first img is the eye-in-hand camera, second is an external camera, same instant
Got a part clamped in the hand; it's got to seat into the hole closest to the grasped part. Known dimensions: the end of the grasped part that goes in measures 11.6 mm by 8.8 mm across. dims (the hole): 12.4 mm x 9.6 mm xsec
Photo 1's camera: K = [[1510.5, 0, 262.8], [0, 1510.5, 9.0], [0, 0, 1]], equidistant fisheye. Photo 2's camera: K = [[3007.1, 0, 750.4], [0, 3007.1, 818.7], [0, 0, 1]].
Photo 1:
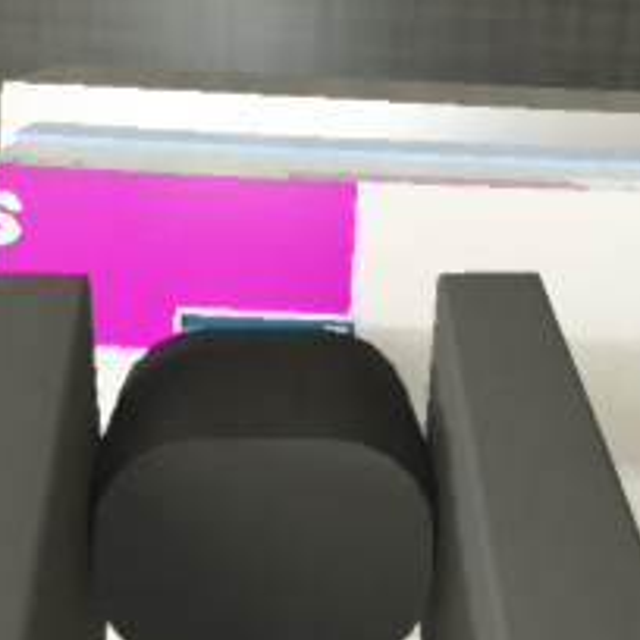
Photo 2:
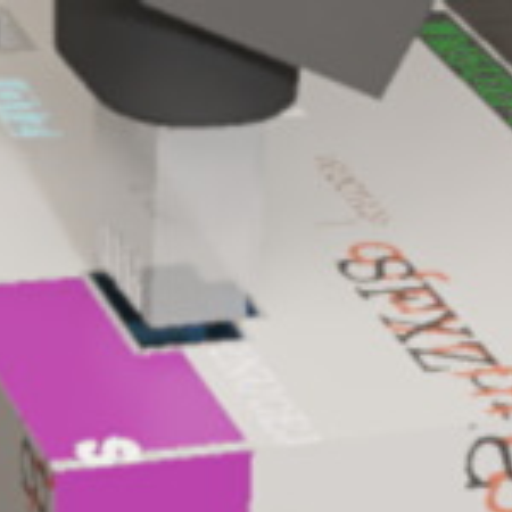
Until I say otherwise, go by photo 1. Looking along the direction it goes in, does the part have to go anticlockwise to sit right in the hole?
No
